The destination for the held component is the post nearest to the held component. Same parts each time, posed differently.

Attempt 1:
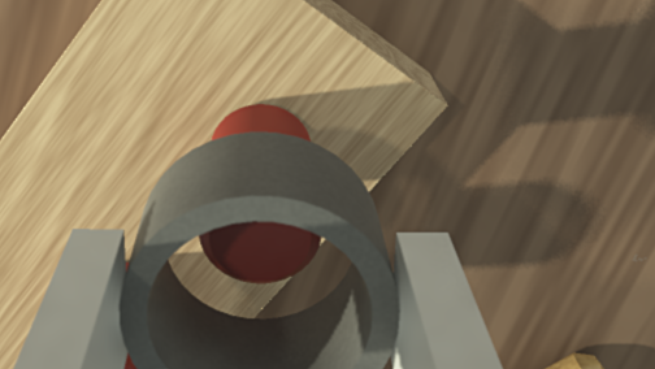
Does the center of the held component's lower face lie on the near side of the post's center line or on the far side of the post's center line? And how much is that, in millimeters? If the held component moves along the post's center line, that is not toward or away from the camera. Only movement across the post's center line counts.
0.0 mm
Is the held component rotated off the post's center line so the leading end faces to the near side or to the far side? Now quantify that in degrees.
0°
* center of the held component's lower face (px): (260, 239)

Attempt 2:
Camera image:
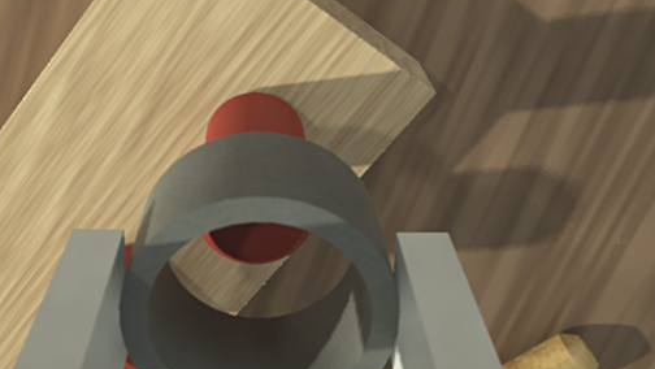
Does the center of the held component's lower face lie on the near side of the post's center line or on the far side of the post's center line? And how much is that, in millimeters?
0.0 mm
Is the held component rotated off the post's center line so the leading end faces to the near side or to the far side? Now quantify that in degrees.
0°
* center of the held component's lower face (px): (259, 238)
